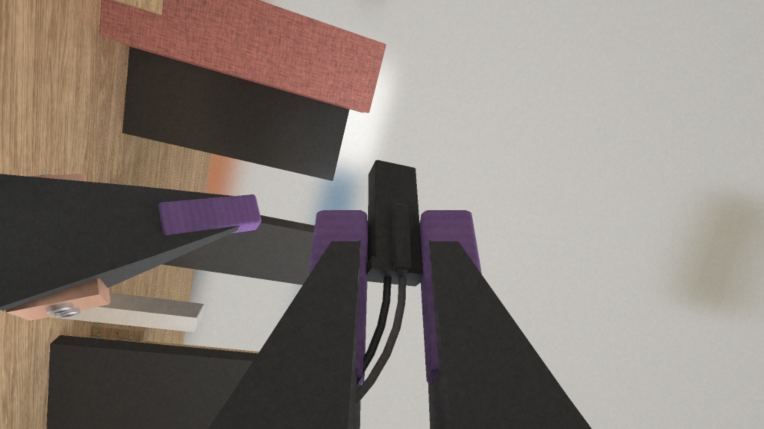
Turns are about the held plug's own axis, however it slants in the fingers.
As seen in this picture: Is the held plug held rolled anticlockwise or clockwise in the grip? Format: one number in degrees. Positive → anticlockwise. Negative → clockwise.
-19.1

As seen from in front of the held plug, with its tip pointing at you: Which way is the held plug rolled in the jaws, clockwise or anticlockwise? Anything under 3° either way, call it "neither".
anticlockwise

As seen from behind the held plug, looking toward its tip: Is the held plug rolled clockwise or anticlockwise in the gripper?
clockwise
